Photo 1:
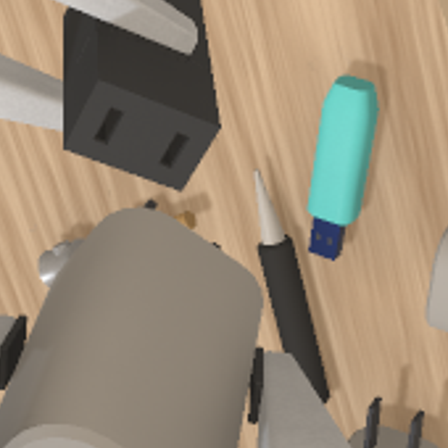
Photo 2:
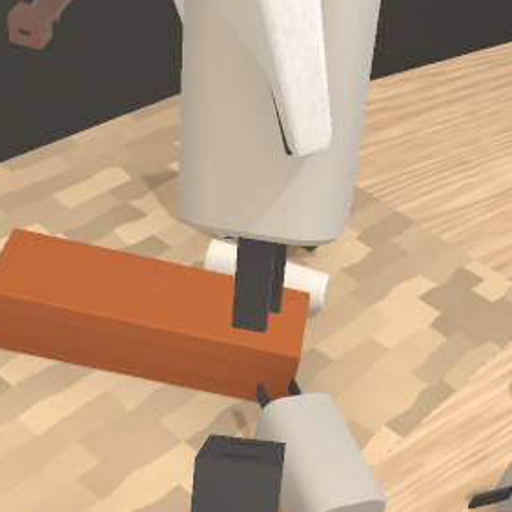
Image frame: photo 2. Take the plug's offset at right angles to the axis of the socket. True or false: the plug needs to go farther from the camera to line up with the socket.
False
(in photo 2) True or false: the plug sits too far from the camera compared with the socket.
True
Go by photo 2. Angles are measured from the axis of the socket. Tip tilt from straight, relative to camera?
15° away from the camera.
